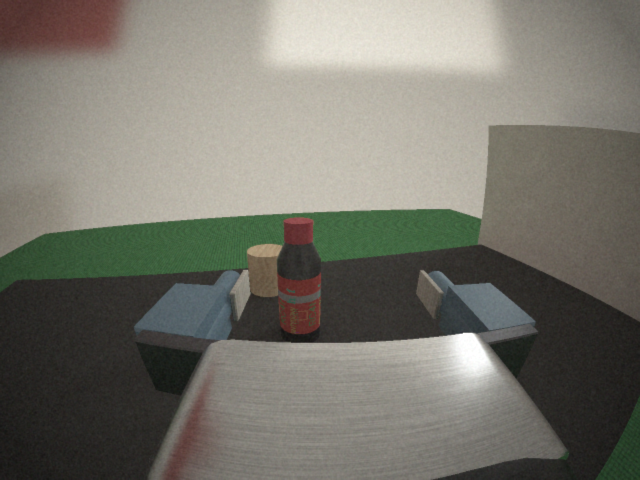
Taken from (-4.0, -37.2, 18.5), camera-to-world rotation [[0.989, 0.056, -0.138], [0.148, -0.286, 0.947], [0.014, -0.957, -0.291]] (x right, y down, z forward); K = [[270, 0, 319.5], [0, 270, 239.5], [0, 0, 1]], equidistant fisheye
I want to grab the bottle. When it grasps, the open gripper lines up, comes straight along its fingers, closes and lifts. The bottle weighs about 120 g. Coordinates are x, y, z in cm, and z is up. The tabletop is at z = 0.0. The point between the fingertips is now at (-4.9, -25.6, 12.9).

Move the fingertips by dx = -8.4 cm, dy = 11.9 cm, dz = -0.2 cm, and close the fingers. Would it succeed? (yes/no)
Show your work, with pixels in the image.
Open fingertips: (218, 222) and (302, 222)
Their height above the table: 12.7 cm
Way in: a finger hits the bottle at (302, 223).
Answer: no

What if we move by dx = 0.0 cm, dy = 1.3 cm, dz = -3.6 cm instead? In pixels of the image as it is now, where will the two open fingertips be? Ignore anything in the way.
(263, 327) and (404, 326)

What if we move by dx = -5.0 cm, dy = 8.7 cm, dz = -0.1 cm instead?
(234, 232) and (335, 233)

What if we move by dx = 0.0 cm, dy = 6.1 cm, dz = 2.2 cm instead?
(282, 212) and (404, 214)

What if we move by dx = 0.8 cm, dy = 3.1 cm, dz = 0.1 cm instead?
(281, 258) and (420, 258)
